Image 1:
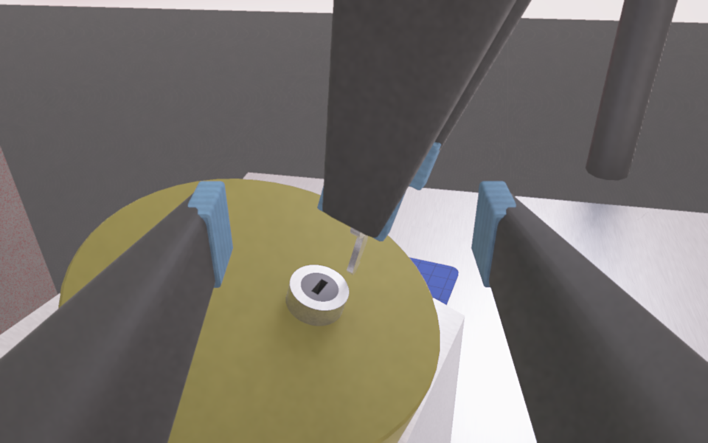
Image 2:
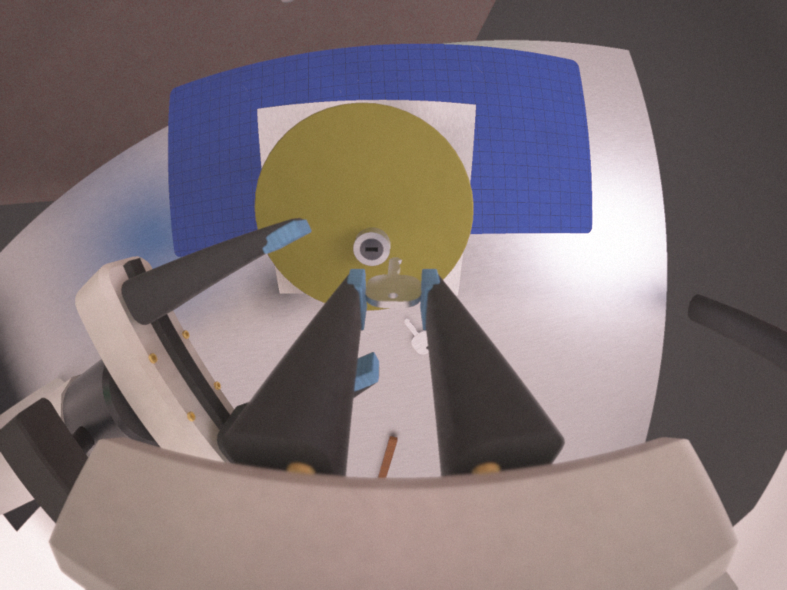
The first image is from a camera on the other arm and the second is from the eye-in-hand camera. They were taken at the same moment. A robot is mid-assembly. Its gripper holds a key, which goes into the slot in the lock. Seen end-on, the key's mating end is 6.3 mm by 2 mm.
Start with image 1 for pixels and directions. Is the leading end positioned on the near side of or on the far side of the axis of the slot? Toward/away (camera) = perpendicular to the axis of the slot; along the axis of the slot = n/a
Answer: Far side
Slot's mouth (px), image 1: [319, 286]
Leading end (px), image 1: [351, 272]
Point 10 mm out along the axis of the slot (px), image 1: [326, 264]
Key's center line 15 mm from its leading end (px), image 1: [362, 239]
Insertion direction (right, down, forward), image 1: [-0.25, 0.74, 0.62]
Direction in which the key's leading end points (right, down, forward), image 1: [-0.22, 0.73, 0.64]
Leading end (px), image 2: [395, 258]
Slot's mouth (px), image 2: [371, 249]
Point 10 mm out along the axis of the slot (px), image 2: [370, 257]
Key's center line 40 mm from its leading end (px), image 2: [393, 299]
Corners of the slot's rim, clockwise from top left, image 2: [364, 247], [378, 247], [378, 251], [365, 251]
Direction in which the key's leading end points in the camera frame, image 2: [0.03, -0.51, 0.86]
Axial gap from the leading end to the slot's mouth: 0.2 mm
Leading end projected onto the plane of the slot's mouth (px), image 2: [395, 258]
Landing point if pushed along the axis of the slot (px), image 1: [351, 272]

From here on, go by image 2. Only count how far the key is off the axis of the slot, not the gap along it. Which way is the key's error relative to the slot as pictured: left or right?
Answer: Right

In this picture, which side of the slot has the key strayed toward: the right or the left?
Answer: It has strayed toward the right.
